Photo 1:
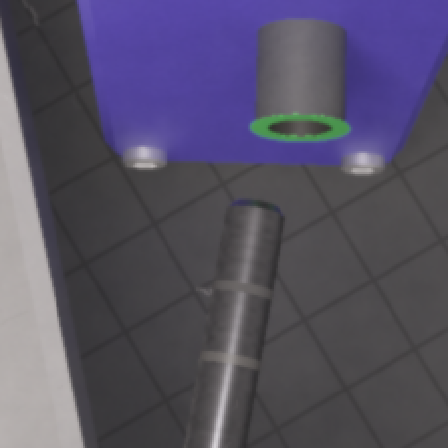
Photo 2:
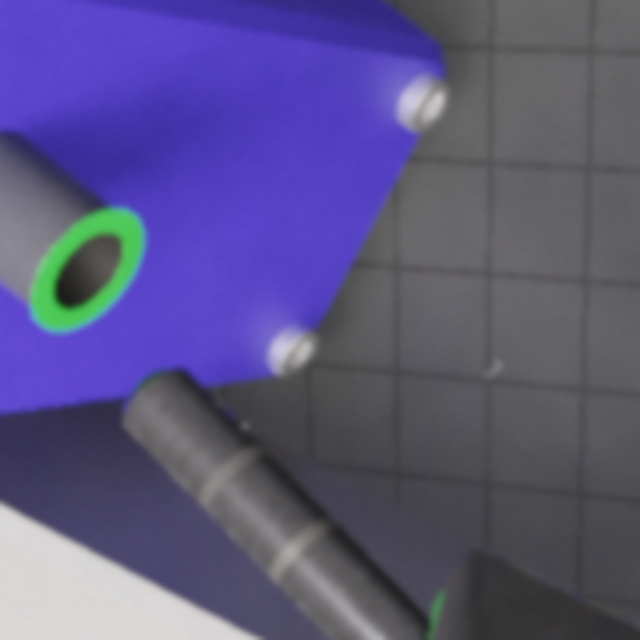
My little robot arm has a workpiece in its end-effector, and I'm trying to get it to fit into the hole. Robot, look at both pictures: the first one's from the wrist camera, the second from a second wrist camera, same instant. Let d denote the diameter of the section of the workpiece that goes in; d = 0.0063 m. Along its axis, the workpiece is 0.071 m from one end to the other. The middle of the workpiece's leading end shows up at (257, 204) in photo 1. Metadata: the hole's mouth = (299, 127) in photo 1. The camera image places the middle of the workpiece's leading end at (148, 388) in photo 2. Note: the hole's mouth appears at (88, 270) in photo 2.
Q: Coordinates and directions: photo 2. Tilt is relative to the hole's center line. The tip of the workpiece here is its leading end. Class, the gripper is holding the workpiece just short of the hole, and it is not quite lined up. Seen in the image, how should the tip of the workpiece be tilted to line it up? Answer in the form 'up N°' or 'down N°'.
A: down 7°
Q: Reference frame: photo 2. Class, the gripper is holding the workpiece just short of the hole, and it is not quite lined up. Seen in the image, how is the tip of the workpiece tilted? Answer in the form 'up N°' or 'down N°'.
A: up 7°
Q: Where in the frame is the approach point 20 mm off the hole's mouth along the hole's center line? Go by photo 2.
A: (290, 435)
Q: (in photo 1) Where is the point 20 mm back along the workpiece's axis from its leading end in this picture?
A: (225, 389)
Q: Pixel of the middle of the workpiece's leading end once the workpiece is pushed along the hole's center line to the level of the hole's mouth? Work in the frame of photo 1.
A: (259, 126)
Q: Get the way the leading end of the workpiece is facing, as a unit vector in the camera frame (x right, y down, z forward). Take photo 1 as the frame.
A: [0.17, -0.98, 0.10]
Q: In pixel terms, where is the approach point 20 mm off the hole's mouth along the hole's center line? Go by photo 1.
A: (296, 312)
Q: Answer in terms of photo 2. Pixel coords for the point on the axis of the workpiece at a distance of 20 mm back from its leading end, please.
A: (334, 580)
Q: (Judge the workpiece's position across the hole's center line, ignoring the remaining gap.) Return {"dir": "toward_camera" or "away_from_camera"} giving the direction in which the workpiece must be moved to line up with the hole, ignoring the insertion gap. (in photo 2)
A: {"dir": "toward_camera"}
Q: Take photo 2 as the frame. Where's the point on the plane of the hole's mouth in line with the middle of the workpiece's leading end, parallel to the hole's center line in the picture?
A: (64, 319)
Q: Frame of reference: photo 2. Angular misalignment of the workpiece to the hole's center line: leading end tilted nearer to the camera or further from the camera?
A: nearer
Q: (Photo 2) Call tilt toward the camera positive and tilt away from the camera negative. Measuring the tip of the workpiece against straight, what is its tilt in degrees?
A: +6°
